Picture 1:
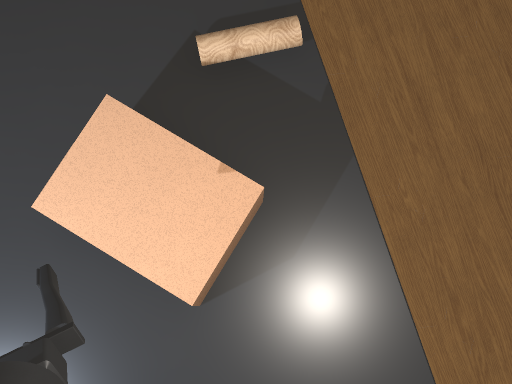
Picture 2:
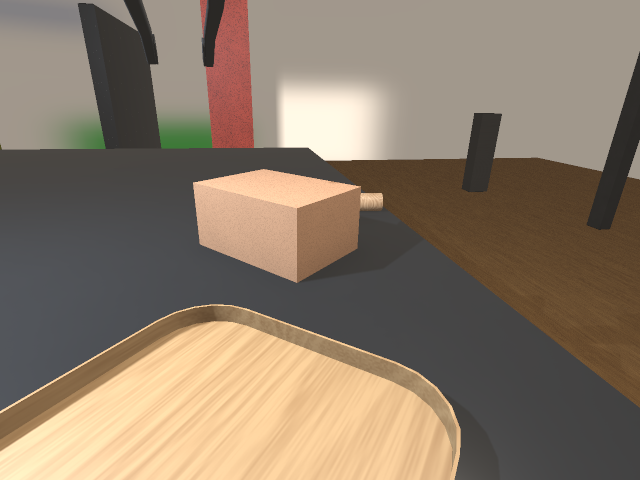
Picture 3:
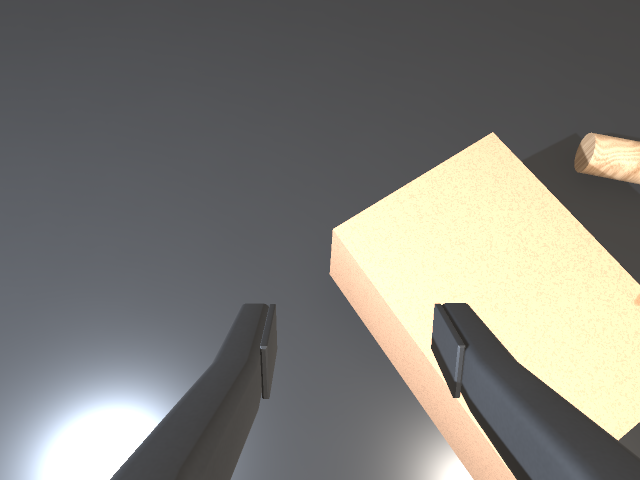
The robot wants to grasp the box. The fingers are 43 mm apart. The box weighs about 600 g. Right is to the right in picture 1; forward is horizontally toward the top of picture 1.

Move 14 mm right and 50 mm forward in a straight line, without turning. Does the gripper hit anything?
No
